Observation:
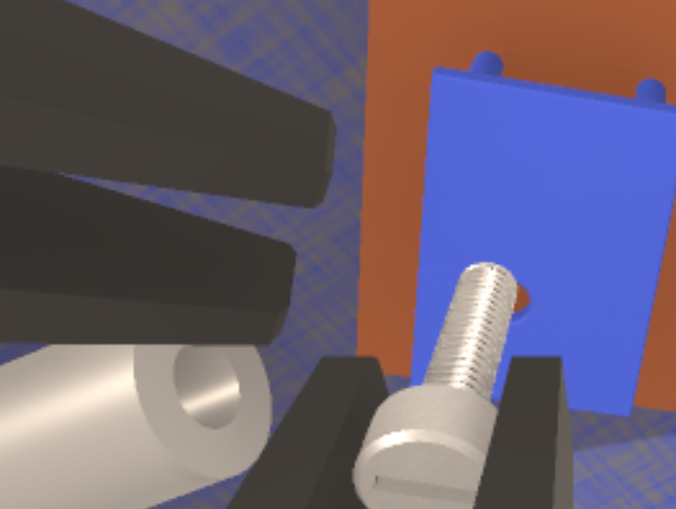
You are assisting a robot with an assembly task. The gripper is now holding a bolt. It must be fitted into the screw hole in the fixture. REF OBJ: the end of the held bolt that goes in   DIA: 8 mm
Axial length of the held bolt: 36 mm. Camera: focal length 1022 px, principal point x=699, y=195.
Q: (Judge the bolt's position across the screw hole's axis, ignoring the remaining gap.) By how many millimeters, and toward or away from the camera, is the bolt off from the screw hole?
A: 19 mm toward the camera.
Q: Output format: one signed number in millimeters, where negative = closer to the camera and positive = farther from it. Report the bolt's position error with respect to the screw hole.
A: -19
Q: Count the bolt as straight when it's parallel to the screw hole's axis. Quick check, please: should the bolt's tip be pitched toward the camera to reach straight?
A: No
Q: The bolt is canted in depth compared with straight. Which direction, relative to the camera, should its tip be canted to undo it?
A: Away from the camera
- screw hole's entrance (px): x=503, y=302
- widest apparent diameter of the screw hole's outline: 53 px
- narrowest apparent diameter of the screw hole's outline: 43 px
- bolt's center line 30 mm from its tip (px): x=438, y=449
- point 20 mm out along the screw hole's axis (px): x=483, y=381
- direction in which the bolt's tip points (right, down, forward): [0.00, -0.51, 0.86]
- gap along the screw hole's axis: 24 mm
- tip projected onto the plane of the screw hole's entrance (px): x=513, y=197
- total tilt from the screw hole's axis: 2 degrees
